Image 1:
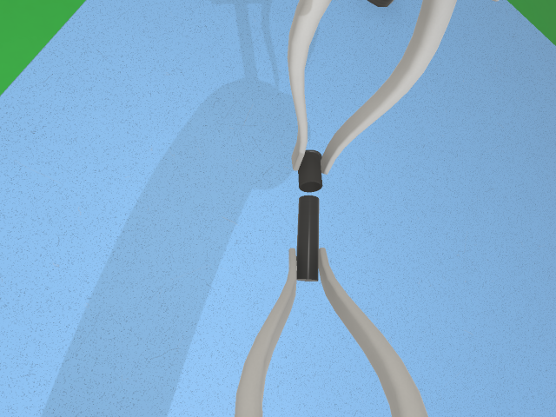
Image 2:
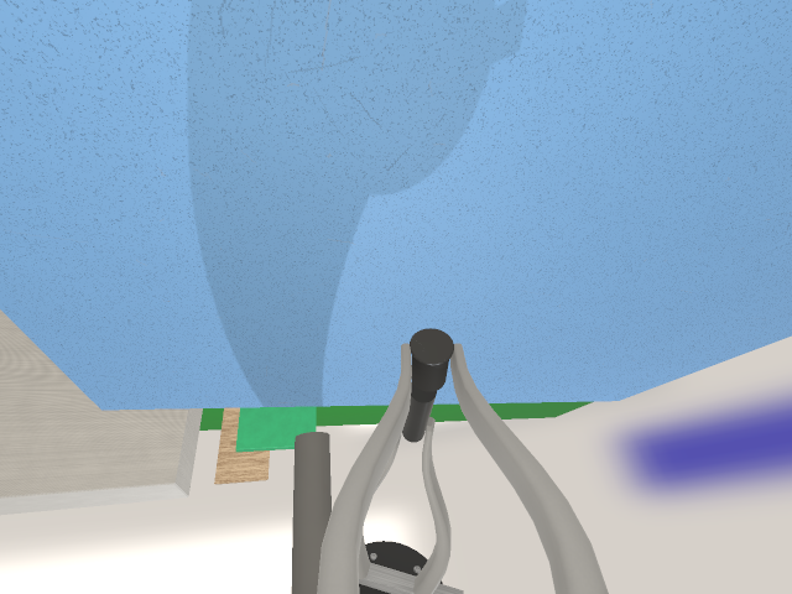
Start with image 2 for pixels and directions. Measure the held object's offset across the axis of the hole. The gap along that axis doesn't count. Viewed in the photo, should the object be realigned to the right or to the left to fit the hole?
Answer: Right

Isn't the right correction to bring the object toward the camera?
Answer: No

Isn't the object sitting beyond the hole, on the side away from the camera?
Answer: No

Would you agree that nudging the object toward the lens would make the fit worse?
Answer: Yes

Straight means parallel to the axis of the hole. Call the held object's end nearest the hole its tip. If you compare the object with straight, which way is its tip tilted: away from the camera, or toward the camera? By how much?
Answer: Toward the camera, 3 degrees

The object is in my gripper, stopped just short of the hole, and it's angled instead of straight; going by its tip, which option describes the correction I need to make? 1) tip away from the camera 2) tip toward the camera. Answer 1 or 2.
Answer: 1

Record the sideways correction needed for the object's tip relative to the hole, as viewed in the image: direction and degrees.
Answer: Left, 4°
